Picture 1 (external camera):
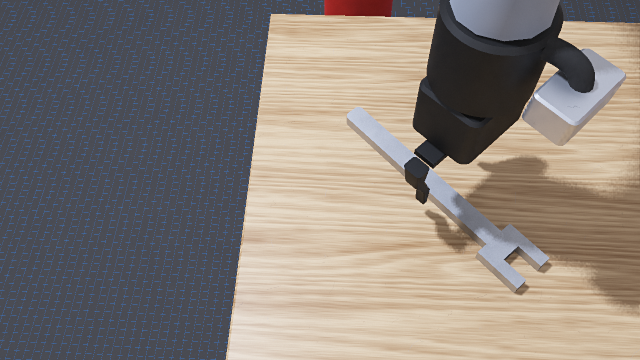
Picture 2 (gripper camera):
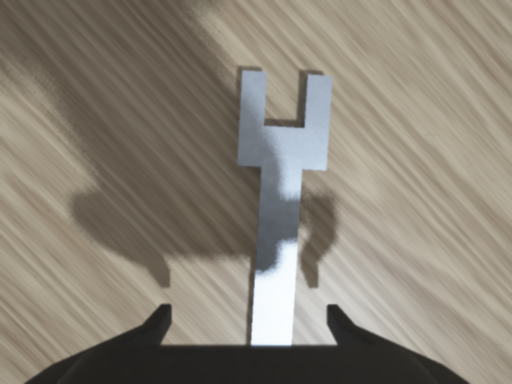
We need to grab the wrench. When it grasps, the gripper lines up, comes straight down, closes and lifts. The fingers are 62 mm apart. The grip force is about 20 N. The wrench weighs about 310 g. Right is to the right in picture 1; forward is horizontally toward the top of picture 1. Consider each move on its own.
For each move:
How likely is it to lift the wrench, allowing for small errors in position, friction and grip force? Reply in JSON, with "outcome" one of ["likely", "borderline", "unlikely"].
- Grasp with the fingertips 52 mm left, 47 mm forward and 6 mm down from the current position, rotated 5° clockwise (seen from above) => {"outcome": "unlikely"}
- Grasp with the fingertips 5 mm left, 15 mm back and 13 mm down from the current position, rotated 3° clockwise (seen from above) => {"outcome": "likely"}
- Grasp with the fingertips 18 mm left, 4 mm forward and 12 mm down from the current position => {"outcome": "likely"}
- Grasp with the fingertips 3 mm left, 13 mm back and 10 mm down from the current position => {"outcome": "borderline"}
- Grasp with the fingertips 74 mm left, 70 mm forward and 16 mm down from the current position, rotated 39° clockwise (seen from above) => {"outcome": "unlikely"}
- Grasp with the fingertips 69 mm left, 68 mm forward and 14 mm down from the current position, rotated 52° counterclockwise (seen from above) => {"outcome": "unlikely"}
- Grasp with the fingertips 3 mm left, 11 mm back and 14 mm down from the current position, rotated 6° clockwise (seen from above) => {"outcome": "likely"}
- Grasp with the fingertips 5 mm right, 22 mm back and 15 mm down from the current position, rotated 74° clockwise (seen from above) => {"outcome": "unlikely"}
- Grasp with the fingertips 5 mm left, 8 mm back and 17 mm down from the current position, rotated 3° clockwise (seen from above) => {"outcome": "likely"}
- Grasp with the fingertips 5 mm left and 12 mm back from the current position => {"outcome": "unlikely"}
